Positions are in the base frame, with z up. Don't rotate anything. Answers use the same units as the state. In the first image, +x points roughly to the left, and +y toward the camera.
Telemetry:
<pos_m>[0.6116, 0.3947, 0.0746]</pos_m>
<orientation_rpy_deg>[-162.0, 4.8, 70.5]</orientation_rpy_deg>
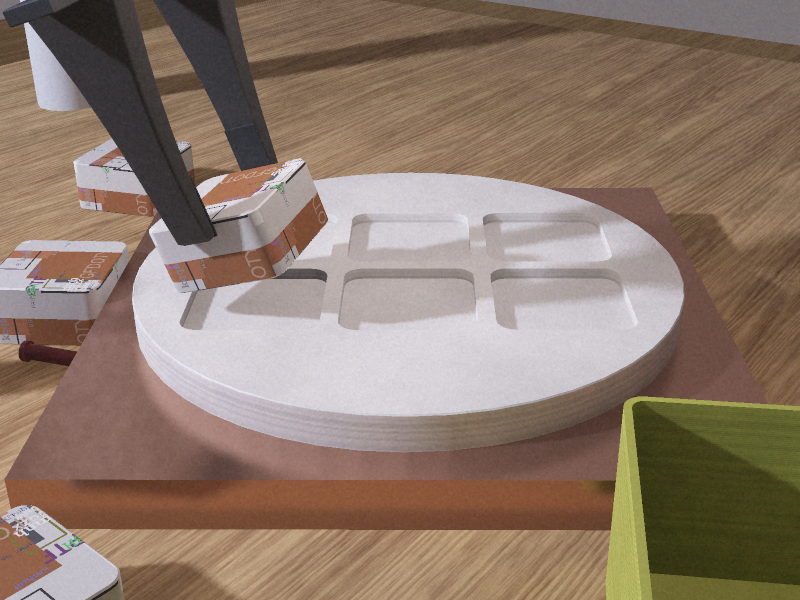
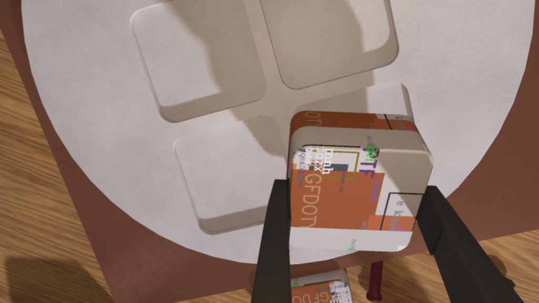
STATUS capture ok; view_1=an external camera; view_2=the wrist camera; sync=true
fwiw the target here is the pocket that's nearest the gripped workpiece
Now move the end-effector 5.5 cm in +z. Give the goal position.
[0.6116, 0.3947, 0.1296]
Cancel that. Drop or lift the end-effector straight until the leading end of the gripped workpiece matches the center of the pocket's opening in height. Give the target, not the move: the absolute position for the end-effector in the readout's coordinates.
[0.6116, 0.3947, 0.0586]
